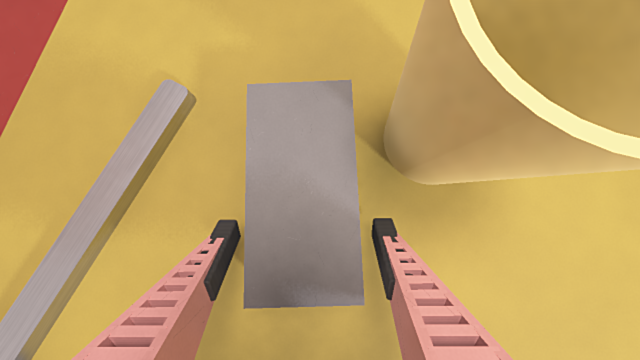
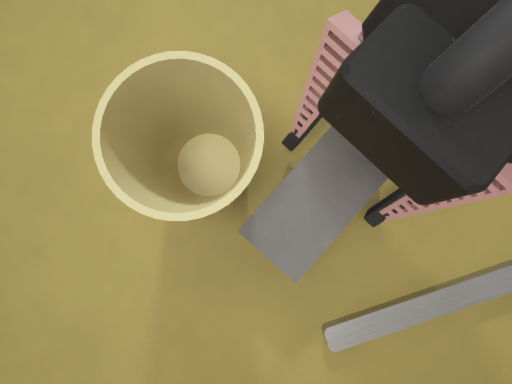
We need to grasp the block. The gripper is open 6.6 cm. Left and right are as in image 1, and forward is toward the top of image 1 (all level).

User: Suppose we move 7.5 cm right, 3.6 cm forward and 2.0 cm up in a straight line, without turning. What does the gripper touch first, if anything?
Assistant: The block
